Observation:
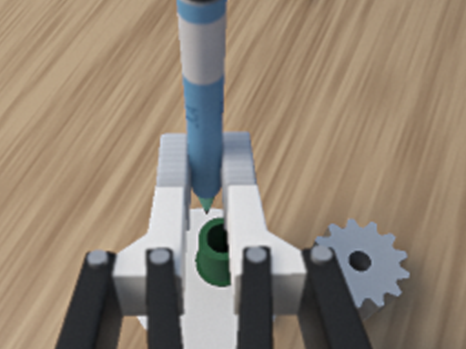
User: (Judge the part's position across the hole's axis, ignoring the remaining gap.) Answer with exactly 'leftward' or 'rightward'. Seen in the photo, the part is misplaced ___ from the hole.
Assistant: leftward
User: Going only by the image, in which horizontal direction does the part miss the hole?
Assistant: Leftward
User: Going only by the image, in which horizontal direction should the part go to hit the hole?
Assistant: Rightward
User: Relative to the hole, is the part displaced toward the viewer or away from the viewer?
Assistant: Away from the viewer
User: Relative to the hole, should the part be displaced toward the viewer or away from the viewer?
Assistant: Toward the viewer
